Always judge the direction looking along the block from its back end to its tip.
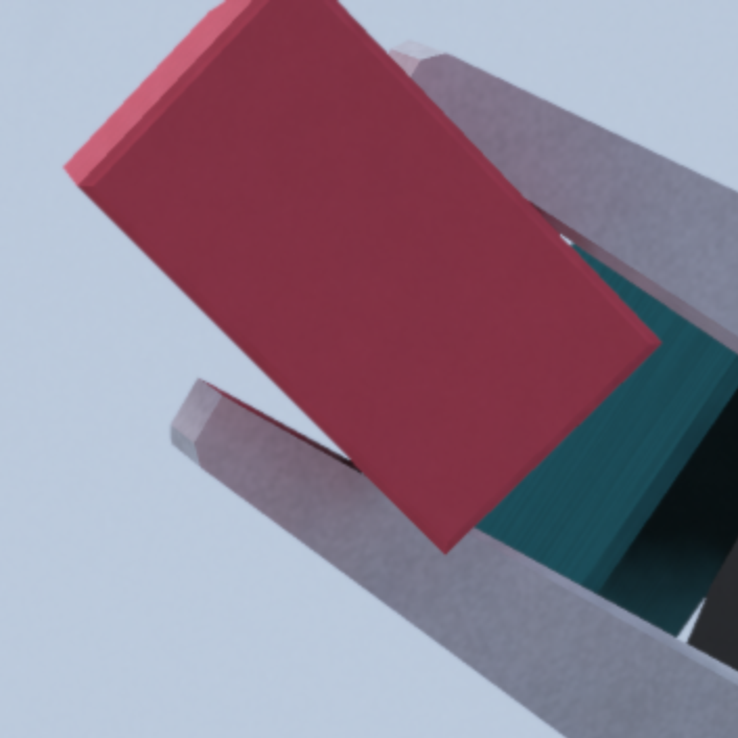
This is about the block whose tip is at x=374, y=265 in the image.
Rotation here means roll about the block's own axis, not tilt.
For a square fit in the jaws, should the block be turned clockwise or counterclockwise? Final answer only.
Clockwise
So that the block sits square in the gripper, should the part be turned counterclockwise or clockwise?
Clockwise
